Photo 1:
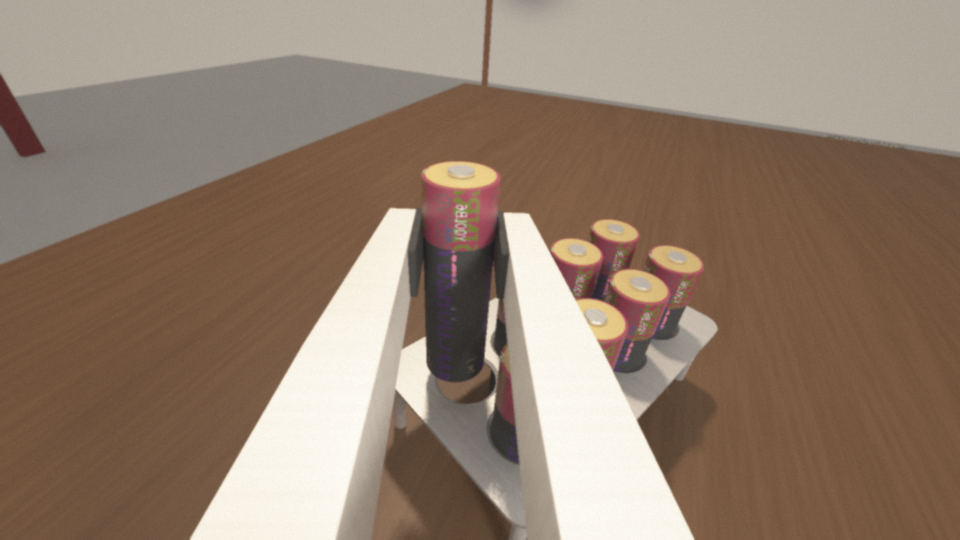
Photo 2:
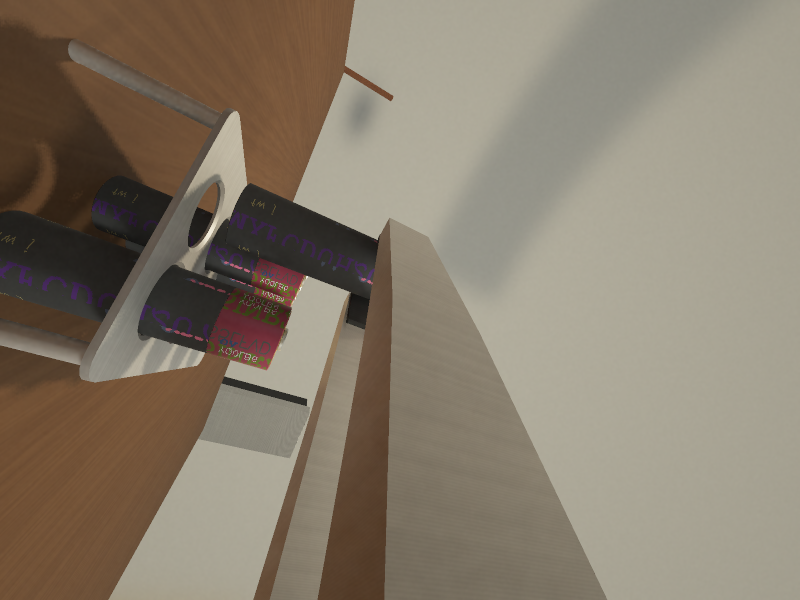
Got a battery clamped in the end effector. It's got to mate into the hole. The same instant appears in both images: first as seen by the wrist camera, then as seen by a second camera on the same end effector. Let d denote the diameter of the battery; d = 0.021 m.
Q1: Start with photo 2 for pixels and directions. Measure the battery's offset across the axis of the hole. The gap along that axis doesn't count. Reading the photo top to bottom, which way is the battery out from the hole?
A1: Toward the top
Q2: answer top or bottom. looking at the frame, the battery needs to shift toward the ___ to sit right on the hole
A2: bottom
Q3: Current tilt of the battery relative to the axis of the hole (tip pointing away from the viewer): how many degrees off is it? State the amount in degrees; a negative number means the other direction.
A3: -1
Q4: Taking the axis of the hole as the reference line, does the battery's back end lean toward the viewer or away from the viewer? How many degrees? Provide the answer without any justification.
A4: 1° away
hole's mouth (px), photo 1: [467, 377]
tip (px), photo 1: [455, 360]
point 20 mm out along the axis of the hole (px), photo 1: [469, 339]
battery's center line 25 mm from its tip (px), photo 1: [457, 306]
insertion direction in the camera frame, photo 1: [-0.06, 0.81, 0.58]
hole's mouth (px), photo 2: [207, 217]
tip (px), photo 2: [238, 214]
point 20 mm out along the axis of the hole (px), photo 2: [272, 243]
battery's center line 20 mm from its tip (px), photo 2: [301, 240]
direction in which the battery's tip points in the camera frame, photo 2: [-0.88, -0.34, -0.33]
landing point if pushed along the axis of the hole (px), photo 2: [211, 202]
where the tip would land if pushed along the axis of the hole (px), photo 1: [454, 374]
